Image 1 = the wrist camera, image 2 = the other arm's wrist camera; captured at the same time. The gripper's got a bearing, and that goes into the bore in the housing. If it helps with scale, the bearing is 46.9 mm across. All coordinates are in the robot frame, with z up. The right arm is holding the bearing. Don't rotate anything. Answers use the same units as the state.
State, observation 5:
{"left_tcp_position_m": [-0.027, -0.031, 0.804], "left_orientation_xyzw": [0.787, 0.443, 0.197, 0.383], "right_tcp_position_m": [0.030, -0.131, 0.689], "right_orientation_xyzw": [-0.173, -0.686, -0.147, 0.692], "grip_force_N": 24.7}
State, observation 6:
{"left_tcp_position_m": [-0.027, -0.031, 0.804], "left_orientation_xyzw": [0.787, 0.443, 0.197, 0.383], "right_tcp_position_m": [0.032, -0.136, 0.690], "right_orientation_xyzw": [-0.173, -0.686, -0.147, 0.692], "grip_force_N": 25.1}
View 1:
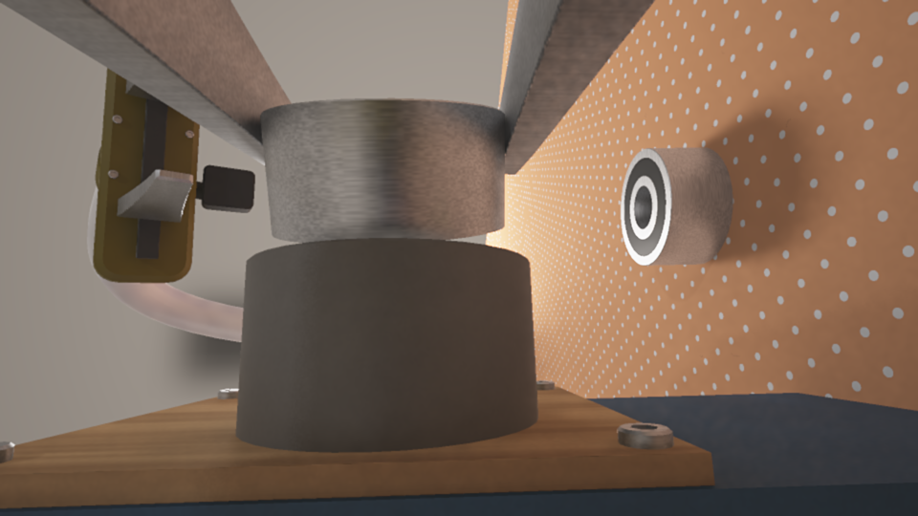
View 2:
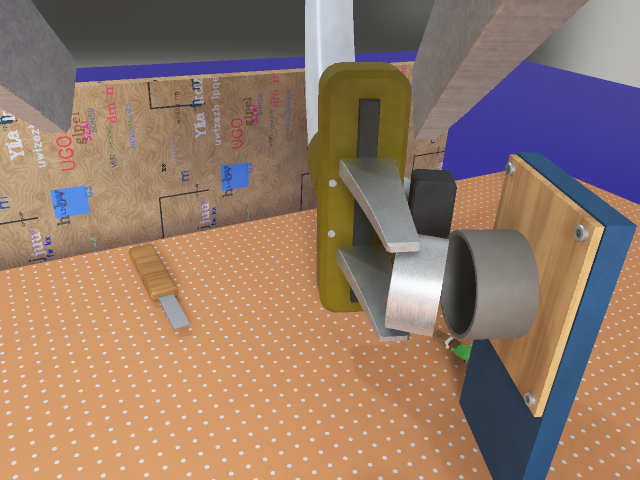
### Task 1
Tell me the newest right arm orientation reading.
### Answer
[-0.173, -0.686, -0.147, 0.692]
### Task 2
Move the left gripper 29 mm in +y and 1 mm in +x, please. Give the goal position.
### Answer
[-0.026, -0.002, 0.804]
